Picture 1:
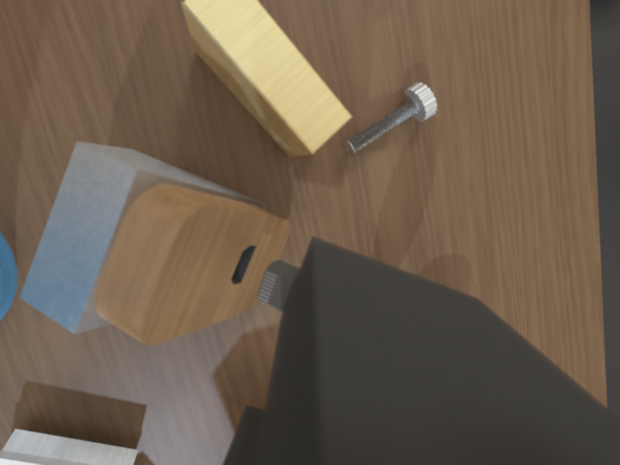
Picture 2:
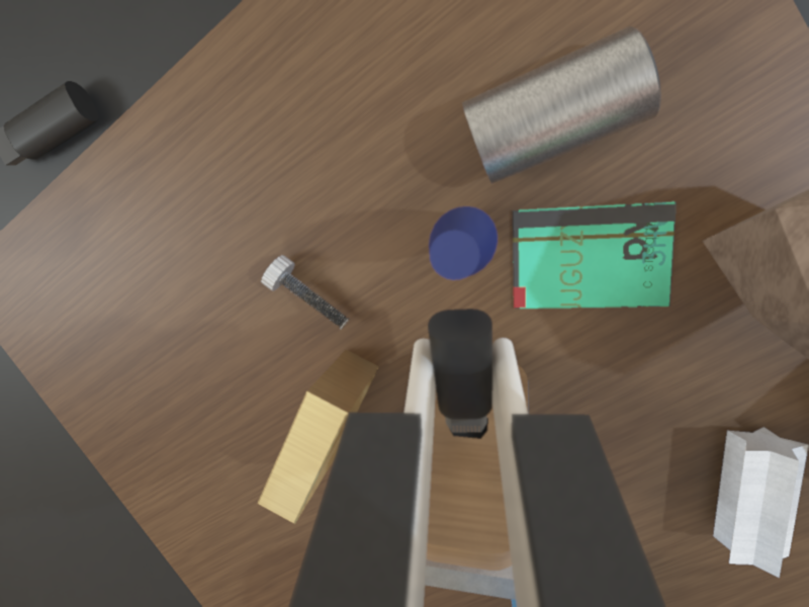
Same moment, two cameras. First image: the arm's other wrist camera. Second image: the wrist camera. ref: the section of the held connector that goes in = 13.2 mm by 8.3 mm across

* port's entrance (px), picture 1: (242, 265)
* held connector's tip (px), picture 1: (266, 281)
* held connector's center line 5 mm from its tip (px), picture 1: (280, 287)
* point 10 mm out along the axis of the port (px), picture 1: (269, 278)
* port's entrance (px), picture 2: (468, 426)
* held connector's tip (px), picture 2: (466, 421)
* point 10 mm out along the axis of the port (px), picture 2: (468, 410)
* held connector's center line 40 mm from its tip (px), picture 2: (460, 339)
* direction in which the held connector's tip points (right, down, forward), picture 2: [0.12, 0.72, 0.69]
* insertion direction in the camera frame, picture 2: [0.08, 0.71, 0.69]
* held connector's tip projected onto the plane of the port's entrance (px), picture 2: (466, 439)
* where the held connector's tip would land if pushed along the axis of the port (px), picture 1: (235, 265)
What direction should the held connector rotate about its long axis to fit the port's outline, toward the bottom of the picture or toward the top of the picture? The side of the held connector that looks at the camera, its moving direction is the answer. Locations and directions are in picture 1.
up
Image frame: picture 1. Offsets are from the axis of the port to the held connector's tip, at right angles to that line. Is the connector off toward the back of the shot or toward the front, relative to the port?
Toward the front
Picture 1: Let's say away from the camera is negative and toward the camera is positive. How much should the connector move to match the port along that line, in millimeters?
-5.1 mm
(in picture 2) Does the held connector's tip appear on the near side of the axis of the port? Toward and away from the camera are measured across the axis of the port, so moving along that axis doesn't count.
yes
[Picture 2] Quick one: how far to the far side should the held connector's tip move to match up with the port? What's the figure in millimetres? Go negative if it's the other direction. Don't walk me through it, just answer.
+5.1
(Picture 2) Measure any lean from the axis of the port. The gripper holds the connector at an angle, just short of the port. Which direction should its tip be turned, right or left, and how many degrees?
Left, 2 degrees
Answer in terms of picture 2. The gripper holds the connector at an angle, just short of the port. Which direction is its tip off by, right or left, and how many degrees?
Right, 2 degrees
